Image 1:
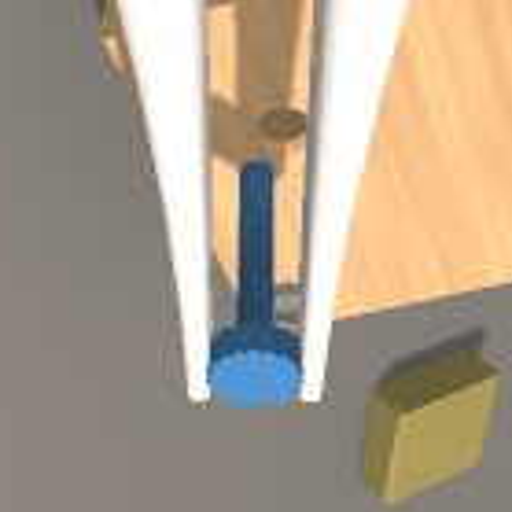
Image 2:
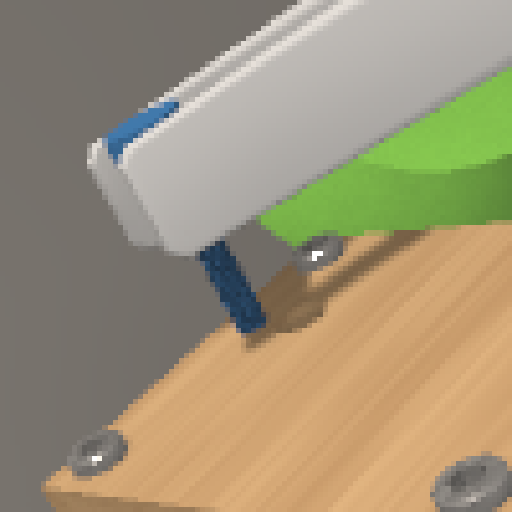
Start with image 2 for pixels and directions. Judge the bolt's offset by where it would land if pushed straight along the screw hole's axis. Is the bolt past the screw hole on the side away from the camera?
Yes

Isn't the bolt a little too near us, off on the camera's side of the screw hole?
No

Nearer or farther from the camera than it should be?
farther

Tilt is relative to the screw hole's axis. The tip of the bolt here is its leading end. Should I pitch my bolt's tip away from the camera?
Yes.

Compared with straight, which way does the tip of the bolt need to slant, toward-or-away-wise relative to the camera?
Away from the camera

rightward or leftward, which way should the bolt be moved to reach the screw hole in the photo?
rightward
